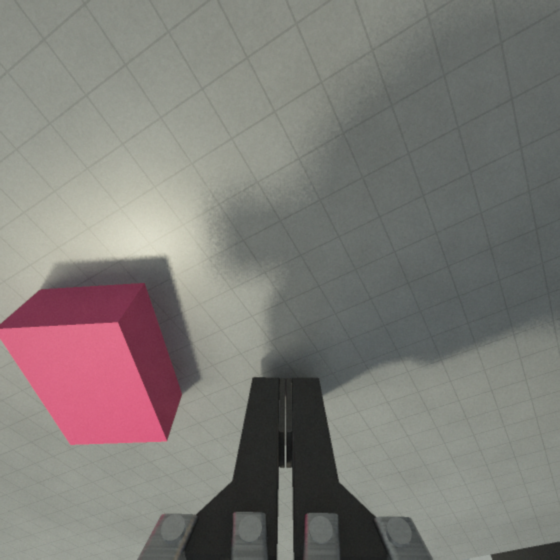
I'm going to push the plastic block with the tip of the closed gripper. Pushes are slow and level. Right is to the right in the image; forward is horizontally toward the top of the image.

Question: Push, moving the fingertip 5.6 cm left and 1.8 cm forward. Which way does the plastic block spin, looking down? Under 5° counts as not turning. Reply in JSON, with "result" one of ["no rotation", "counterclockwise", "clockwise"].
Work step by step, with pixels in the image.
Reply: The push goes from [285, 396] to [92, 351].
In the image, it goes mostly left.
The center of mass is at [105, 368]. Projected to the push's height, it's at [110, 359].
The push's line passes through the center of mass.
Pushing left, through the center of mass, slides it with almost no turn.
Answer: {"result": "no rotation"}

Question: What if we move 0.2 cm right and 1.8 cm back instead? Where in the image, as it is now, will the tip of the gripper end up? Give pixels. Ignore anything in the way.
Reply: [292, 431]

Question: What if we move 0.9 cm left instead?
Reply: [258, 396]
